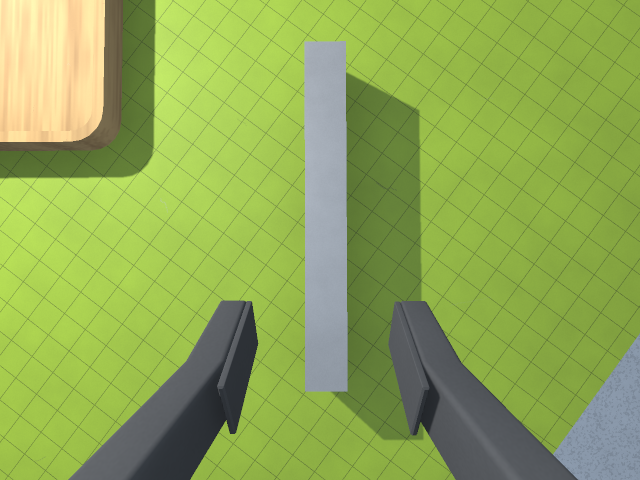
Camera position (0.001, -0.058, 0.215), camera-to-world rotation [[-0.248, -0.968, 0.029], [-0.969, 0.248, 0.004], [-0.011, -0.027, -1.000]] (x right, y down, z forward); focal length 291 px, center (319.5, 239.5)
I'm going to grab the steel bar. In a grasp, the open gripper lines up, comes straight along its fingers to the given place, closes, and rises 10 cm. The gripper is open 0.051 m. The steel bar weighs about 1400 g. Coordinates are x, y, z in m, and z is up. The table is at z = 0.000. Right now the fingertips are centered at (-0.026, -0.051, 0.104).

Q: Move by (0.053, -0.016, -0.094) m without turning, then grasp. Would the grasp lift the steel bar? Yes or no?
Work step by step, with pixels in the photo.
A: Open fingertips: (290, 209) and (363, 209)
Their height above the table: 0.010 m
Way in: clear.
The fingers overlap it by 0.029 m from their tips.
Width at the pads: 0.026 m
Once gripped, the pads press on it head-on.
Weight: about 1400 g
Center of mass: (325, 216)
The pads can hold that.
Answer: Yes

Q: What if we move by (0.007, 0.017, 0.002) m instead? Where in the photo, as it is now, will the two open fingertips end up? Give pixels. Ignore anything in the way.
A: (205, 317) and (342, 318)

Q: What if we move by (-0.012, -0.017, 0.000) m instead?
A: (306, 342) and (442, 342)

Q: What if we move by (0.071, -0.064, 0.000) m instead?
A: (371, 102) and (505, 101)

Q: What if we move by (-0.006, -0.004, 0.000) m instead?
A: (269, 337) and (405, 337)
